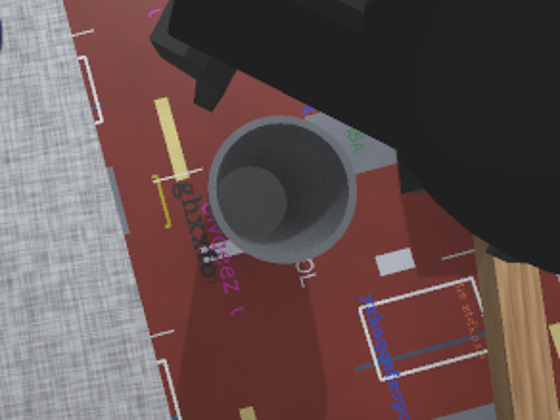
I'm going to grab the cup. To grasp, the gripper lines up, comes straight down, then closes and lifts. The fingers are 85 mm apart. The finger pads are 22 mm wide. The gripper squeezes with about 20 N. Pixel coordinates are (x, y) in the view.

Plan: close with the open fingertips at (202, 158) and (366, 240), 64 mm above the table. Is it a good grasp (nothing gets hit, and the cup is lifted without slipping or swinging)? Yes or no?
Yes
